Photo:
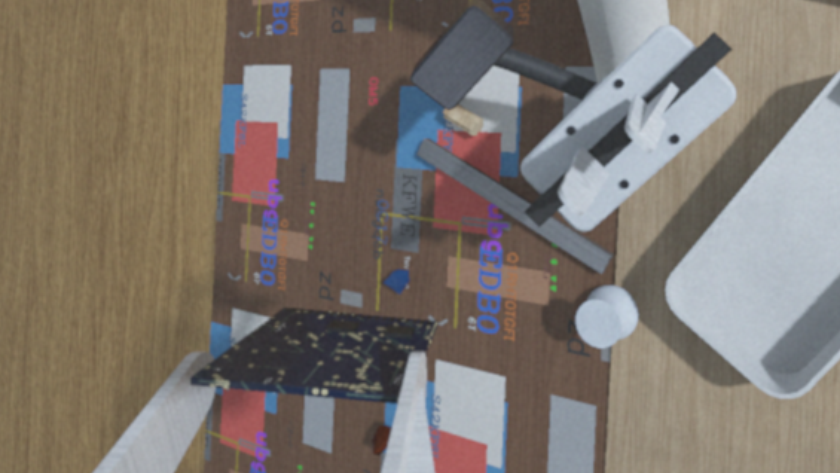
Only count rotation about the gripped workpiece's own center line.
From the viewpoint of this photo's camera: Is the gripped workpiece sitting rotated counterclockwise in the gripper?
No
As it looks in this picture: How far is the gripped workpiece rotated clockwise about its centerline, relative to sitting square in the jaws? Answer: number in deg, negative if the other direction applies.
5
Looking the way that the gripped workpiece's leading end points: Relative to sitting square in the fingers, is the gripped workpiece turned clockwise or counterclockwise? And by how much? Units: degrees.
Clockwise, 5°
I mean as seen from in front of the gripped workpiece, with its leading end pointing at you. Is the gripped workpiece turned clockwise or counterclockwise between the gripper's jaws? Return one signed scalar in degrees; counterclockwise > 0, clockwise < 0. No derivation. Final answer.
5
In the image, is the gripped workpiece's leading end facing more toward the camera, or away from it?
Away
